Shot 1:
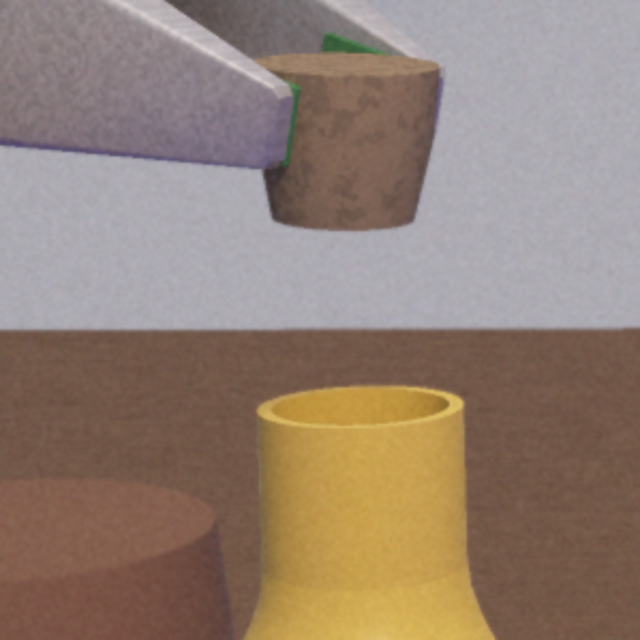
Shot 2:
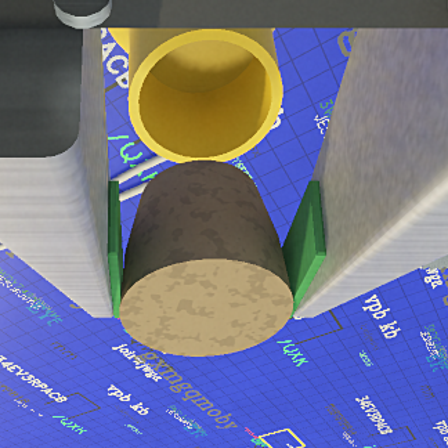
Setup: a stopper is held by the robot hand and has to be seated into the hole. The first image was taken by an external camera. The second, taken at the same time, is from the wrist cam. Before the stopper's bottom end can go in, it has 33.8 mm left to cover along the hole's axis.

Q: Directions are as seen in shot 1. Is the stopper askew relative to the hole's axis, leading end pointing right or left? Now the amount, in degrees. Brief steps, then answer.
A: Leading end at [343, 218]
20 mm back along its center line: [345, 104]
If it were straight, that would be at [340, 103]
The difference has a component of 5.3 px right
At about 5.79 px/mm, that's 5.3 / 5.79 = 0.9 mm
Its rear end leans asin(0.9 / 20) = 3° that way, so its leading end points left
So: 3° left
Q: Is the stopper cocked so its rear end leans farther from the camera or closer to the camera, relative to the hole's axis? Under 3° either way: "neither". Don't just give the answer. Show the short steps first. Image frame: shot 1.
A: If it were straight, the stopper would be seen about 82° from end-on
It's seen about 80° from end-on
Its rear end leans 82 - 80 = 2° closer to the camera, so its leading end points farther from the camera
So: neither
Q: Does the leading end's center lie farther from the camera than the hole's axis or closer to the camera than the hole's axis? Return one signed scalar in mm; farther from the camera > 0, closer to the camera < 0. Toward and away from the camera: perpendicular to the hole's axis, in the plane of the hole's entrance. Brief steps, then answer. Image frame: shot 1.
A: Shot 1: leading end at [343, 218], hole at [360, 406]
Shot 2: leading end at [198, 205], hole at [204, 104]
Let g be the gap along the axis, d the offset away from shot 1's camera, and s the offset to the right in shot 1
s ≈ -2.1 mm
In shot 1 it looks 32.6 mm out along the axis: 0.98 g + 0.2 d = 32.6
In shot 2 it looks -3.0 mm across the axis (right is positive): 0.83 d + 0.56 s = -3.0
Solving: g = 33.7 mm, d = -2.2 mm
So: -2.2
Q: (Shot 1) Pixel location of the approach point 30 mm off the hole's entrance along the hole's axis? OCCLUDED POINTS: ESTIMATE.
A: [355, 237]
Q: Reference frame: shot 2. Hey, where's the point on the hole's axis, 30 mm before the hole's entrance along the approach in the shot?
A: [212, 193]
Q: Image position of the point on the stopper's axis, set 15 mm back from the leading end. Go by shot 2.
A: [202, 262]
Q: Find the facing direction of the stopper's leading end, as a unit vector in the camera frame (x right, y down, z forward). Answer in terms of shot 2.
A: [0.00, -0.88, 0.48]
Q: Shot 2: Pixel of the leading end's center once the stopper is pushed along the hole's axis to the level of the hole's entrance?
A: [192, 103]
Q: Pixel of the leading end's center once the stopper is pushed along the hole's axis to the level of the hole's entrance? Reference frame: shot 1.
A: [348, 409]
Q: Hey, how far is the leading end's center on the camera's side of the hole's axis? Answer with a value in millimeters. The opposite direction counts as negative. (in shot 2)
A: +0.5
